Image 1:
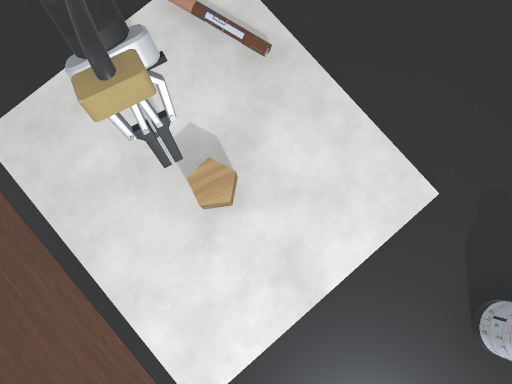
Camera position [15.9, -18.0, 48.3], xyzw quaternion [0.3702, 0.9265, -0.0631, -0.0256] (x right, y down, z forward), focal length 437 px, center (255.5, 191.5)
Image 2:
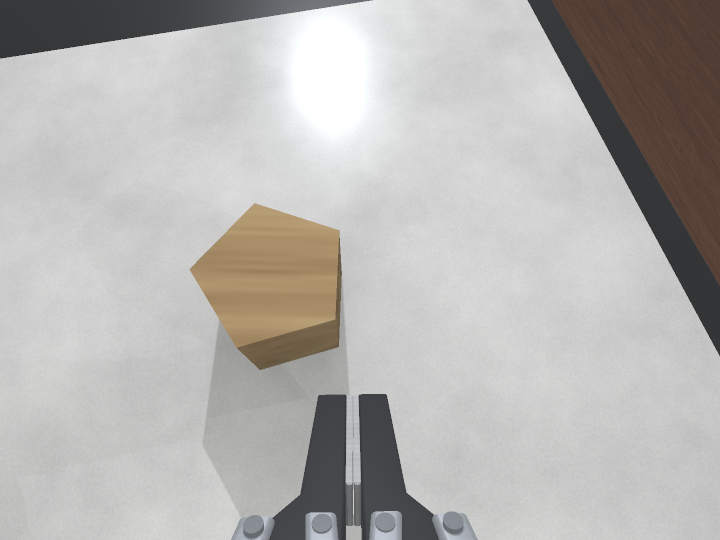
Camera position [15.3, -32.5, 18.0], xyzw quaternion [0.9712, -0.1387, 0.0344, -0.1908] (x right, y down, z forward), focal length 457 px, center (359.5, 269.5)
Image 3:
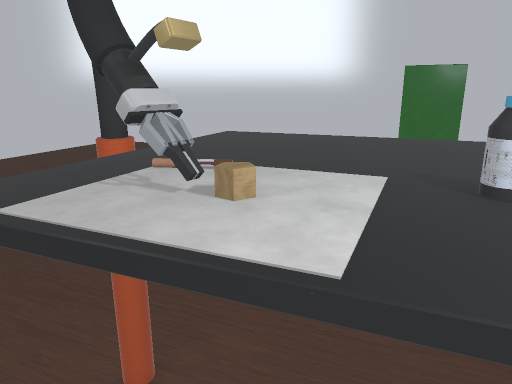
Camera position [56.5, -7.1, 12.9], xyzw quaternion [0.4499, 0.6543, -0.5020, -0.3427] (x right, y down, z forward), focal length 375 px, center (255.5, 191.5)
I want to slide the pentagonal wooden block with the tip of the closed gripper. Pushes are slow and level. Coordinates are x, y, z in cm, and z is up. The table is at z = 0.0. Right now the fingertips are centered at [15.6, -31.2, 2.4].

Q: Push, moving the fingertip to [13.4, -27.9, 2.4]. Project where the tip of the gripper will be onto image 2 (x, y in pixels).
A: [264, 337]

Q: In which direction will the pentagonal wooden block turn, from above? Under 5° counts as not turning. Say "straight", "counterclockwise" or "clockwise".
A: clockwise
